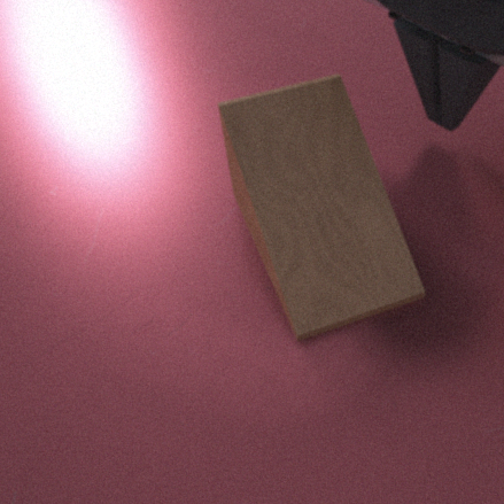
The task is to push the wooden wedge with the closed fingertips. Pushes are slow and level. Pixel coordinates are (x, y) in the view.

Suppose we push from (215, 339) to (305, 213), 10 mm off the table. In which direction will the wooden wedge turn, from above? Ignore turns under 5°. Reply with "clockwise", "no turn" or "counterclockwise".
counterclockwise
